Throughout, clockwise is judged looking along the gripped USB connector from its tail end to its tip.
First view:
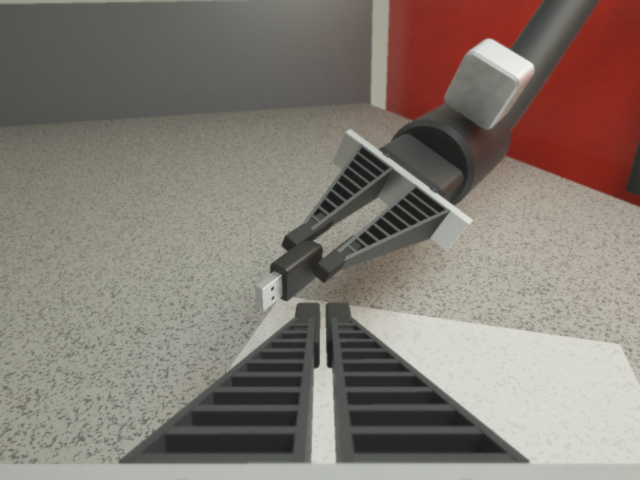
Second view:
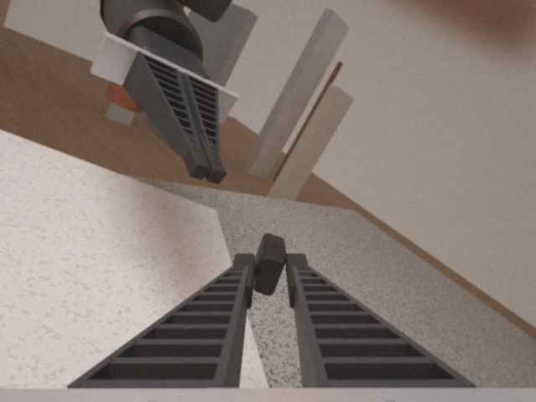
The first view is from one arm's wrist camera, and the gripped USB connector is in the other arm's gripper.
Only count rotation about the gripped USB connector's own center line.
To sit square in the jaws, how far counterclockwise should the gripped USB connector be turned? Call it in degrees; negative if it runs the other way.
19.4
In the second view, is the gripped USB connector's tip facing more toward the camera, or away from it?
away
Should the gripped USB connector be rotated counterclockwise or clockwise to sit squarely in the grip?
counterclockwise
